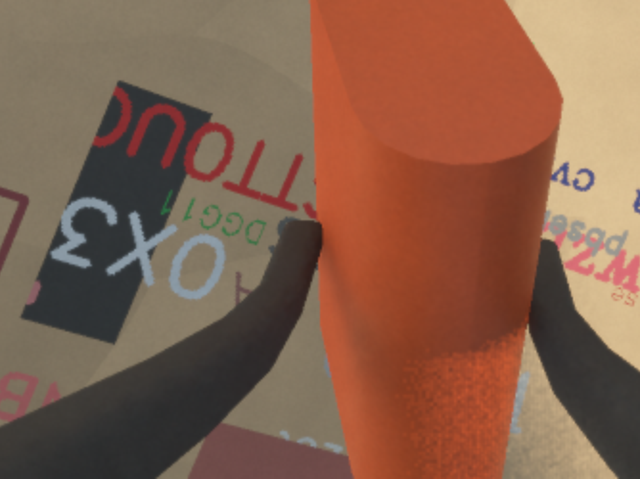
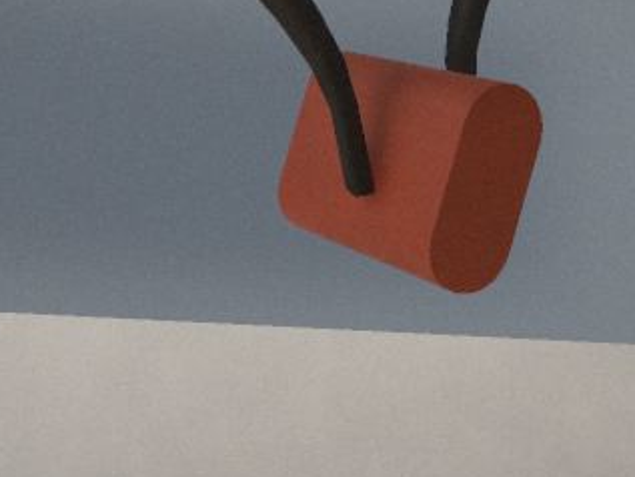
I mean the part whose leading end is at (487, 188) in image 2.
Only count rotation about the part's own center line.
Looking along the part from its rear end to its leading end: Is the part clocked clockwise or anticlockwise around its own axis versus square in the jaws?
Anticlockwise
